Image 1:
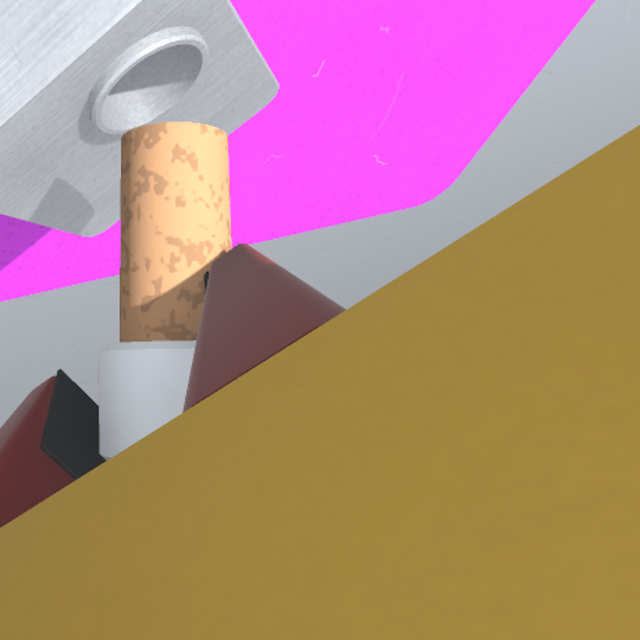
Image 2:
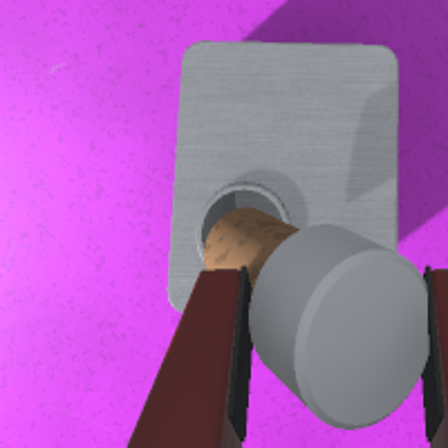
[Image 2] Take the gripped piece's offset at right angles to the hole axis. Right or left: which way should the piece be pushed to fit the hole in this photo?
It should be pushed to the left.
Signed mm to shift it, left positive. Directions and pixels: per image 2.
0.9 mm
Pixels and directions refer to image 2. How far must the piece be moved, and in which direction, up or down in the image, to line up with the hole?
1.0 mm up
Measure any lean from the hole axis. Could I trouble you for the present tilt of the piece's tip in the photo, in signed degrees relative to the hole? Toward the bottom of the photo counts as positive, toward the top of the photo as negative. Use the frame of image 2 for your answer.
-3°
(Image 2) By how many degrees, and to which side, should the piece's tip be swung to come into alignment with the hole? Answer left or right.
31 degrees, right
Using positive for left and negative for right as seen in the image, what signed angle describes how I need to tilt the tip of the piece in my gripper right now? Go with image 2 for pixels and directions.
-31°
